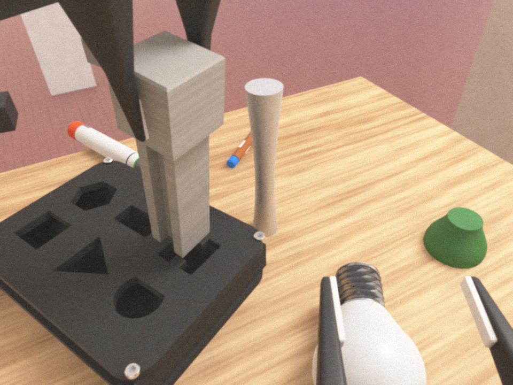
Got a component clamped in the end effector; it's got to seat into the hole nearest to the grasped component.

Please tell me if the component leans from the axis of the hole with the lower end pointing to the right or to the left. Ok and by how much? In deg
4° left
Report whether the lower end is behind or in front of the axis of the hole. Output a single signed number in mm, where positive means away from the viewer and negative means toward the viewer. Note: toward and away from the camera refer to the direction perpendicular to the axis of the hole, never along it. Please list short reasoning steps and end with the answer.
Lower end at [181, 234], hole at [189, 249]
Gap along the axis ≈ 9.9 mm
Pushed straight in, it lands at [183, 245]
Its miss has a component of 5.1 px away from the viewer
Scale that way ≈ 1.22 px/mm
Offset = 5.1 / 1.22 = 4.2 mm
Answer: +4.2
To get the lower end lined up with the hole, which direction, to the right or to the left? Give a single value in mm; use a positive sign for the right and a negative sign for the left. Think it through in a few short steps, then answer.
Lower end at [181, 234], hole at [189, 249]
Gap along the axis ≈ 9.9 mm
Pushed straight in, it lands at [183, 245]
Its miss has a component of 4.7 px to the left
Scale that way ≈ 1.69 px/mm
Offset = 4.7 / 1.69 = 2.8 mm
Answer: +2.8
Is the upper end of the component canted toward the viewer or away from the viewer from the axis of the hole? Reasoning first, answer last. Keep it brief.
Lower end at [181, 234]
50 mm back along its center line: [176, 173]
If it were straight, that would be at [167, 166]
The difference has a component of 7.9 px toward the viewer
At about 1.17 px/mm, that's 7.9 / 1.17 = 6.8 mm
Its upper end leans asin(6.8 / 50) = 8° that way, so its lower end points away from the viewer
Answer: Toward
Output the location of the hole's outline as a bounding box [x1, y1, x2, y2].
[159, 229, 218, 272]
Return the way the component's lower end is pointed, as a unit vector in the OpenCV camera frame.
[-0.08, 0.68, 0.73]
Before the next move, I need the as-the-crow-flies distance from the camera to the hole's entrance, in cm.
24.7 cm
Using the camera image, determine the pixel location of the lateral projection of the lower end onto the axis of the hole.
[187, 238]
